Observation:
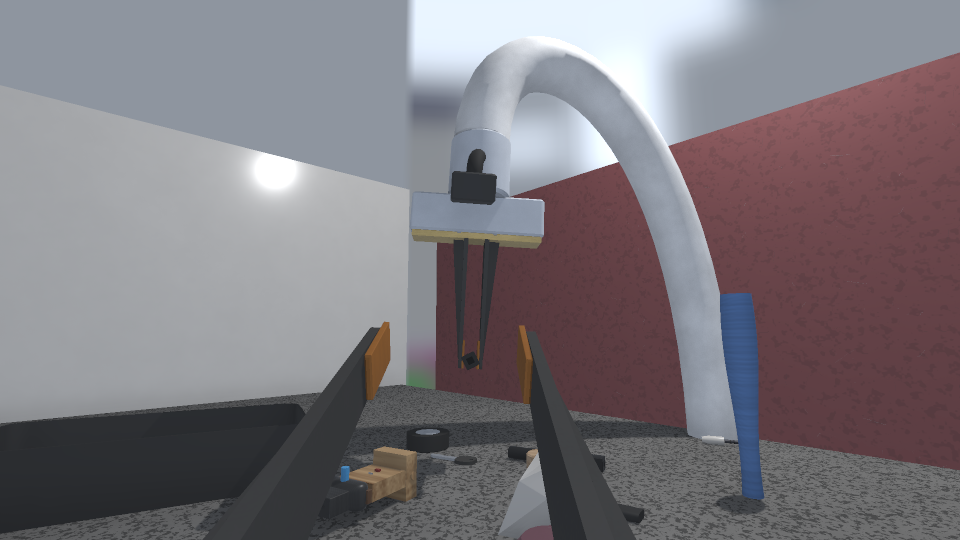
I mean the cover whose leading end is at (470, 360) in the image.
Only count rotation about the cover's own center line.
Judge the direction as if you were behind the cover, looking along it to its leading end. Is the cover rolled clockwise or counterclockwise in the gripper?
Clockwise
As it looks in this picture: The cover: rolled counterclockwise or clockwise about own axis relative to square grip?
Counterclockwise
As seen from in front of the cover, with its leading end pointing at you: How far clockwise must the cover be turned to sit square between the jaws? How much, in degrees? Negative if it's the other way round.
29.6
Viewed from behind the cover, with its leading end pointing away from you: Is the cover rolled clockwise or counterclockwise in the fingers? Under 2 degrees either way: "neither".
Clockwise
